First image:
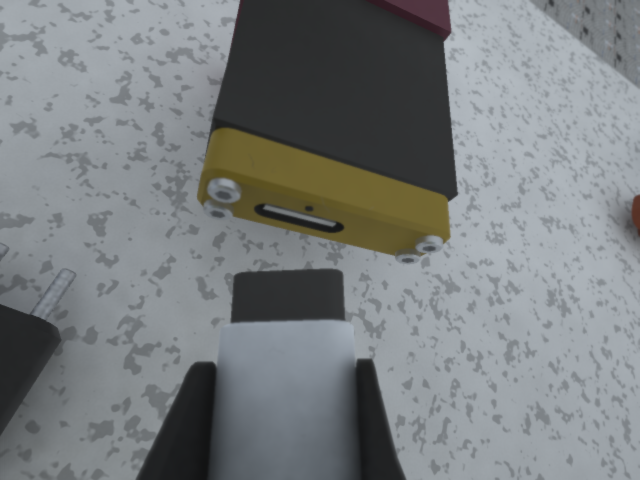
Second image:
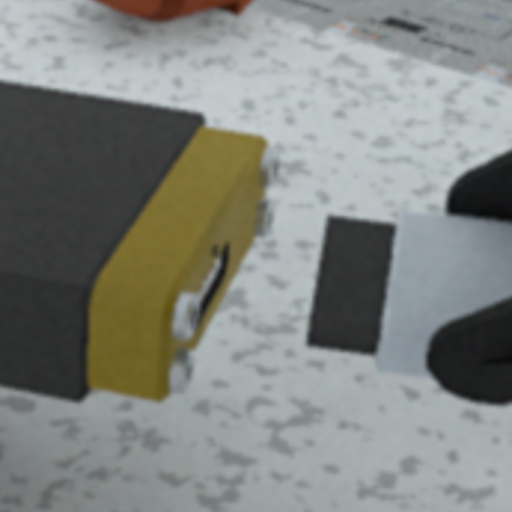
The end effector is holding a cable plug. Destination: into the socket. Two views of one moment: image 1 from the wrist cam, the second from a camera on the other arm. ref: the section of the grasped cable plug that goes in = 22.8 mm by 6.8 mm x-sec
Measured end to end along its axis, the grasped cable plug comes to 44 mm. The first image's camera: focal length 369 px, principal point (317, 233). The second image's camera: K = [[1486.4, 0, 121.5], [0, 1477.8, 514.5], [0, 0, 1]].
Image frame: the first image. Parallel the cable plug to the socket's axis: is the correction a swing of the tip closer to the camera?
No

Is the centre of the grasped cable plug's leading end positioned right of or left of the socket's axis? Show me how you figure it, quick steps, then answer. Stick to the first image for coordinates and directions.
Tip at (288, 274), socket at (300, 219)
Gap along the axis ≈ 16.8 mm
Pushed straight in, it lands at (296, 204)
Its miss has a component of 5.0 px left
Scale that way ≈ 4.25 px/mm
Offset = 5.0 / 4.25 = 1.2 mm
Answer: Left

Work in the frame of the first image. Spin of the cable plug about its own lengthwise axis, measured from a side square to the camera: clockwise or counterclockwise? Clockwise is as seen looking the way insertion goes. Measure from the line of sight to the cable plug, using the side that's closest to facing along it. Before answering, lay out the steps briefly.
Across its tip, its midline runs from (235, 276) to (342, 272)
Square to the camera, that would run from (233, 274) to (341, 274)
So it's rolled about 9° counterclockwise
Answer: Counterclockwise

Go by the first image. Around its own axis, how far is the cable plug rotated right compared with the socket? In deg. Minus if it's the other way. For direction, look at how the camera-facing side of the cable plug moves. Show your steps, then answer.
Across its tip, its midline runs from (235, 276) to (342, 272)
Matched to the socket, that would run from (233, 269) to (337, 278)
So it's rolled about 26° left
Answer: -26

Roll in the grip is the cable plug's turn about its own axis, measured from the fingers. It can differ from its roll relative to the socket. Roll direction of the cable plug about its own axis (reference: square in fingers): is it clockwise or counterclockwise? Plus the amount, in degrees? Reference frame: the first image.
Counterclockwise, 4°

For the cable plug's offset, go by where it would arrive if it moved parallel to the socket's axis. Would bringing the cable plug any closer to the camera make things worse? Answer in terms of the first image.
Yes

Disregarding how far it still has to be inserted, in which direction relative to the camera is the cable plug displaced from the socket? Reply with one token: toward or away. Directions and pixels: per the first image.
toward
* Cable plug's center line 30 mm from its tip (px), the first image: (286, 438)
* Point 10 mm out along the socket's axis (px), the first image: (295, 257)
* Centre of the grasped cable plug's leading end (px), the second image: (316, 279)
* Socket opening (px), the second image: (210, 286)
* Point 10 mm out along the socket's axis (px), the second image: (273, 298)
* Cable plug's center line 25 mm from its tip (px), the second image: (484, 302)
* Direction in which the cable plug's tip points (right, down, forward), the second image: [-0.98, -0.16, 0.13]
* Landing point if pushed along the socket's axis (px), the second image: (208, 259)

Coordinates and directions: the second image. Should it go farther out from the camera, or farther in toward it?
Farther out from the camera, 5.8 mm.

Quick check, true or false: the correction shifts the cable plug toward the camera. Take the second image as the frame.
False

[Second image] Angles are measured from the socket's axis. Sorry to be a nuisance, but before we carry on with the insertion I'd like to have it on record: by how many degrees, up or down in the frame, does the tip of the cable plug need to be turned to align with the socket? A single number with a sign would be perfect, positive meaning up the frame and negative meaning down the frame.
+3°
